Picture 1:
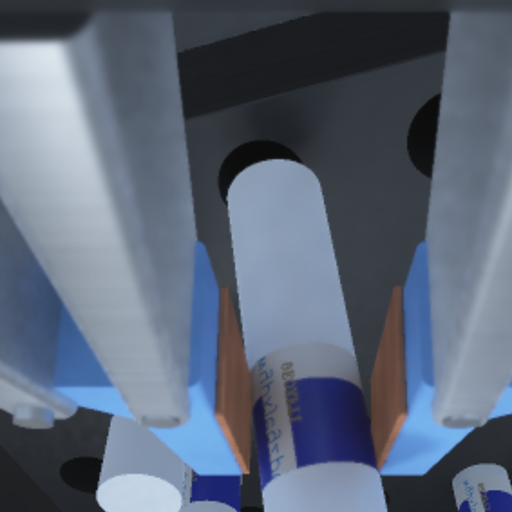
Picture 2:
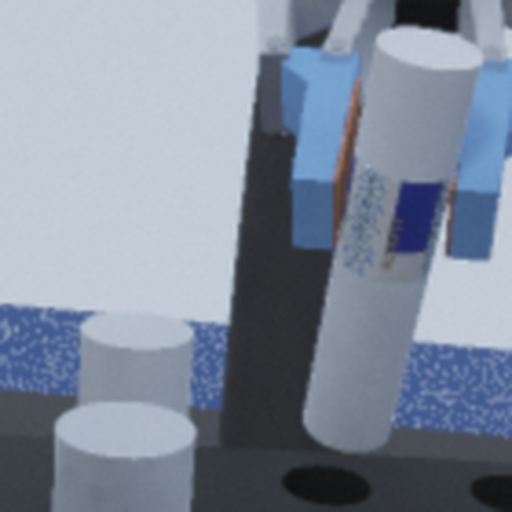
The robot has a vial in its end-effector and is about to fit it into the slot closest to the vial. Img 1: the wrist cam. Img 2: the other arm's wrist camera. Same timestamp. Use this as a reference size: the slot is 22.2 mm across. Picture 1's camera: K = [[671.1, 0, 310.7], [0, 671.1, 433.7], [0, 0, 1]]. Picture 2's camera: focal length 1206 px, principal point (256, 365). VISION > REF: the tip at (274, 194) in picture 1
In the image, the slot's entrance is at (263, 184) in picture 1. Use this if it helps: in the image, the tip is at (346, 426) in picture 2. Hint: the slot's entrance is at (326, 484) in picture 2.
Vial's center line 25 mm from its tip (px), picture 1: (288, 281)
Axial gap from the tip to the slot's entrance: 13.9 mm
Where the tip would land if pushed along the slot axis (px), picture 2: (339, 478)
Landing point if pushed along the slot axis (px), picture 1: (273, 164)
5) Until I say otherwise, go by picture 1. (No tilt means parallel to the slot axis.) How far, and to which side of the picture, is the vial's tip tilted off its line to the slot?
6° to the left
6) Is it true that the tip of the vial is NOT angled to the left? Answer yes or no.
no
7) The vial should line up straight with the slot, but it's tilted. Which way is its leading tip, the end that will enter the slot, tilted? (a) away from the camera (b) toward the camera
b
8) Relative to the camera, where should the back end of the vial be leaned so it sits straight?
Toward the camera
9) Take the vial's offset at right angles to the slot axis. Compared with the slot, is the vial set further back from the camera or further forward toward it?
Further forward
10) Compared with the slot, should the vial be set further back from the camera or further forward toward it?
Further back
